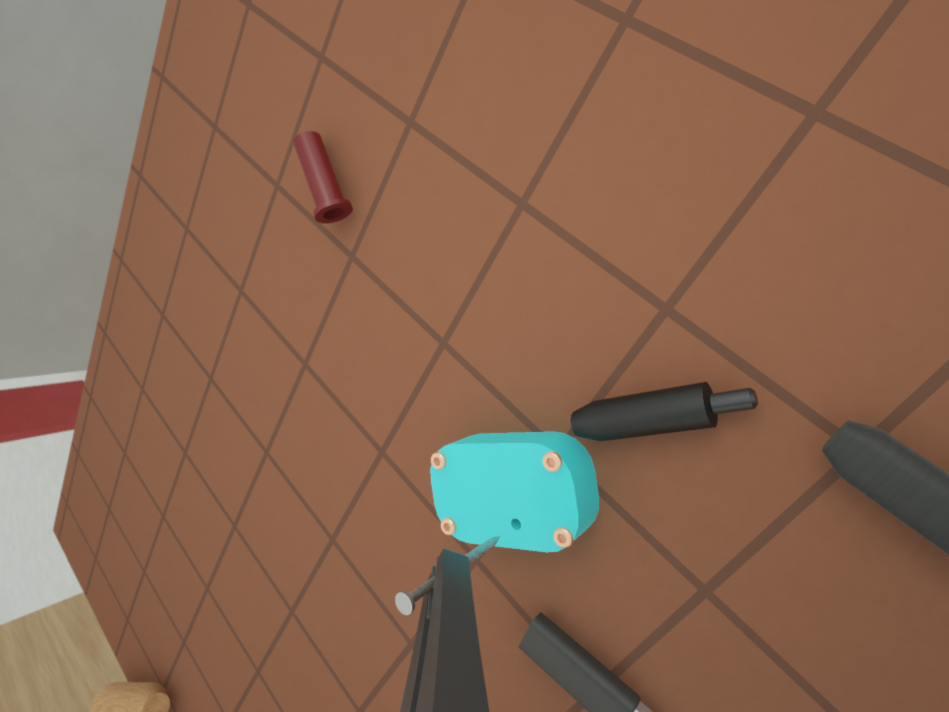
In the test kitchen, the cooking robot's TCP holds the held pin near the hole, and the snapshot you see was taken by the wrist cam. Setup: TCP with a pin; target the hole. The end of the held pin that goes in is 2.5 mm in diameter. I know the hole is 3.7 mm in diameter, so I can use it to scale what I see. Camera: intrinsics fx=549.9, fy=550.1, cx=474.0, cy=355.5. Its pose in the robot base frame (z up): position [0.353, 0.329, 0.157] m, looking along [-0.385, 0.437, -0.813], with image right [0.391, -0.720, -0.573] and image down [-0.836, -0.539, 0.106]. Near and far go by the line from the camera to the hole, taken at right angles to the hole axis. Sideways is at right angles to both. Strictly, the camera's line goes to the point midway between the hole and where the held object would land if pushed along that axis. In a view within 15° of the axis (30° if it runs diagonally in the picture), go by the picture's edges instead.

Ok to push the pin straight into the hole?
Yes. It's lined up and straight, so push it straight in.
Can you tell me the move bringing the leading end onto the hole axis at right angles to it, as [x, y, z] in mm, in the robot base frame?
[0.2, 0.2, 0.0]
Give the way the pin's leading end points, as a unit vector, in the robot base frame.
[0.01, 0.00, -1.00]
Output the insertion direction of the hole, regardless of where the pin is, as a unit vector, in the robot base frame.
[0.00, 0.00, -1.00]
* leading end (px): (499, 536)
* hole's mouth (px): (516, 524)
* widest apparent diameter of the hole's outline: 12 px
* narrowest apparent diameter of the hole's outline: 9 px
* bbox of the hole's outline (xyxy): [511, 518, 521, 530]
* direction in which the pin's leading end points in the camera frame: [0.58, -0.11, 0.81]
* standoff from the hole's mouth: 1.0 cm
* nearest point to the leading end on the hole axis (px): (499, 535)
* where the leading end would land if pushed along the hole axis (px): (516, 525)
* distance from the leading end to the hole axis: 0.0 cm
